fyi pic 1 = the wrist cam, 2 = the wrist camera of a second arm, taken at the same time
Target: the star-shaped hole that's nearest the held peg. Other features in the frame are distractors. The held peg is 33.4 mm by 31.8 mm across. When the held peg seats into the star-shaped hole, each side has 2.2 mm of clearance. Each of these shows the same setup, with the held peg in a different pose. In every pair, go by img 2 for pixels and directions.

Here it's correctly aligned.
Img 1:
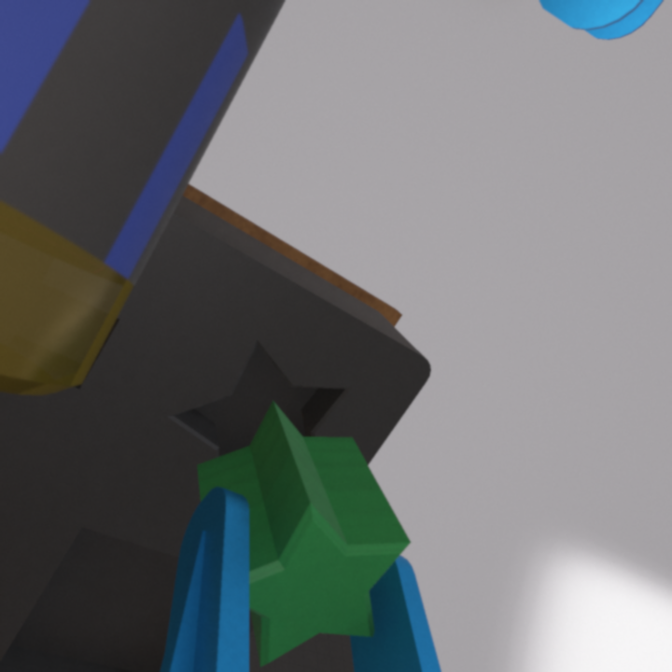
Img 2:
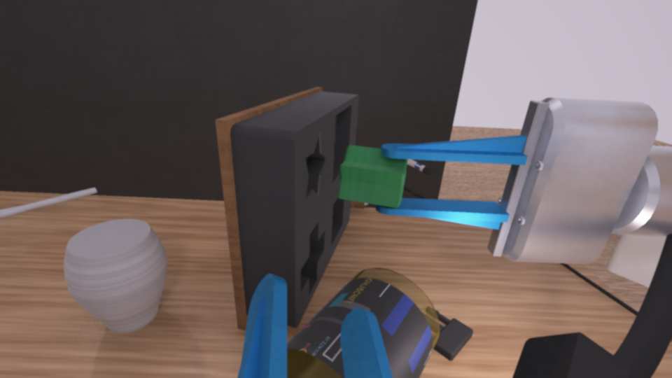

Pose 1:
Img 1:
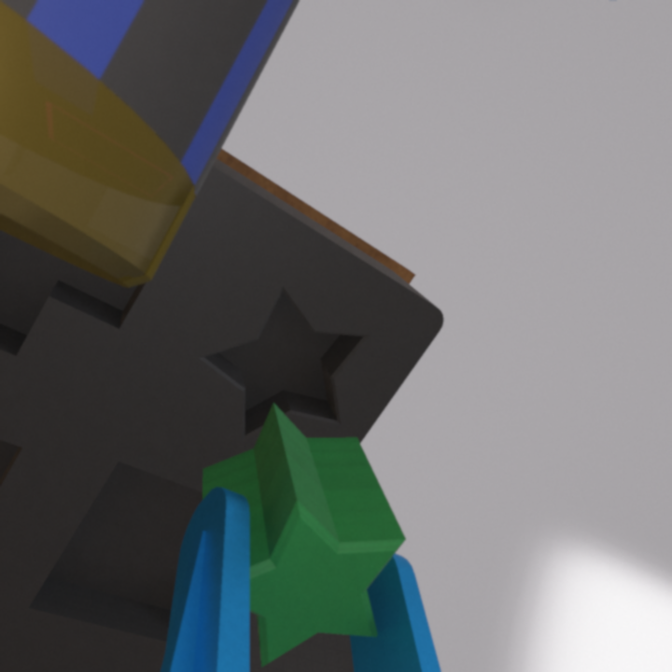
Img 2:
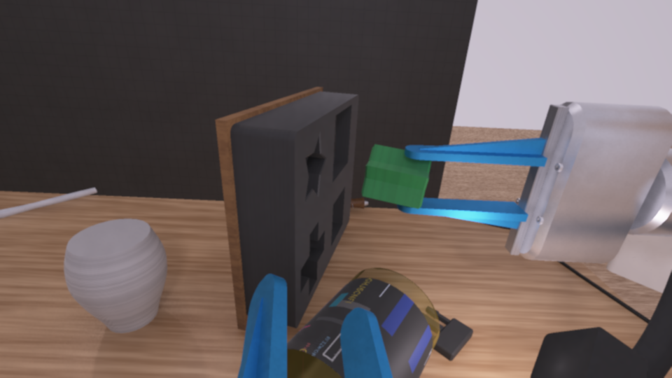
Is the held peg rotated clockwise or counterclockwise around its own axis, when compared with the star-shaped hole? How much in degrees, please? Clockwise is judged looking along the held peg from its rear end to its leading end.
counterclockwise, 3.9°

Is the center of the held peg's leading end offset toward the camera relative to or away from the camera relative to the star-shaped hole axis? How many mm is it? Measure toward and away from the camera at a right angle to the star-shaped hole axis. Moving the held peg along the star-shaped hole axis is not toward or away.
away, 10.6 mm

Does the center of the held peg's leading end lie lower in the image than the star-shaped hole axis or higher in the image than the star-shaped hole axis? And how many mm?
higher, 3.3 mm

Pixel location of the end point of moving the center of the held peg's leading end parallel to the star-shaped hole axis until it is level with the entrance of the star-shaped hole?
(321, 164)

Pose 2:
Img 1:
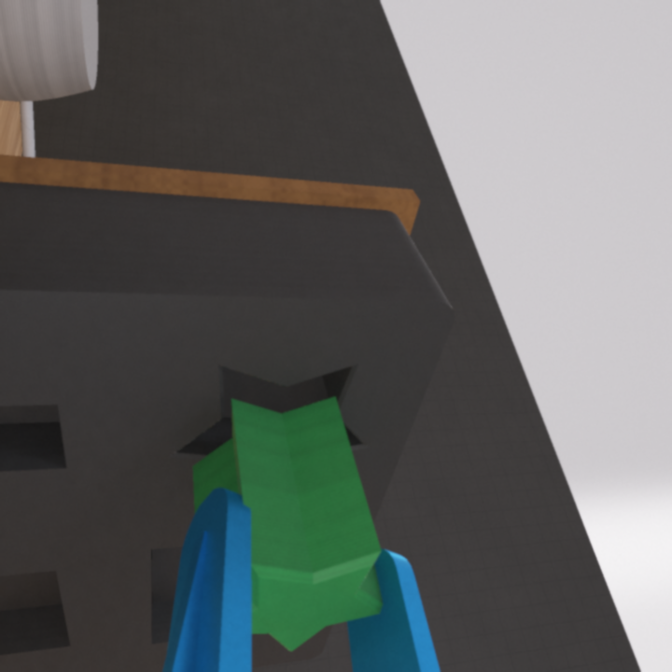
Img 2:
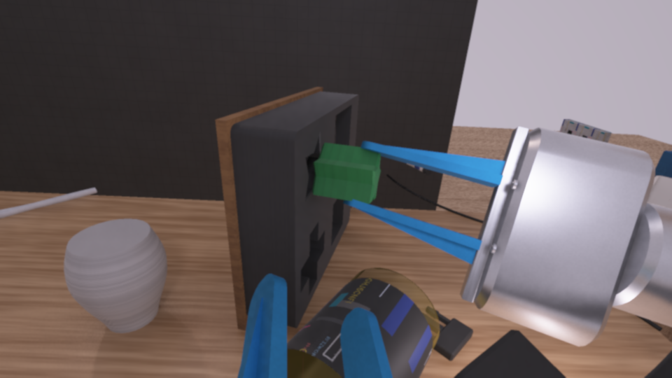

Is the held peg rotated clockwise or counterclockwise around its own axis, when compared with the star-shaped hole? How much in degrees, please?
0.0°

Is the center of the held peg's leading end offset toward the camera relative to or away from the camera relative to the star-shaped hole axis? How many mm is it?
away, 1.6 mm

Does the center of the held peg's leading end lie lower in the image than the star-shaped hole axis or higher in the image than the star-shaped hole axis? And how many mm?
lower, 0.3 mm

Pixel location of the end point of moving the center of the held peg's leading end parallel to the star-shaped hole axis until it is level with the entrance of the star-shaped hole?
(316, 170)
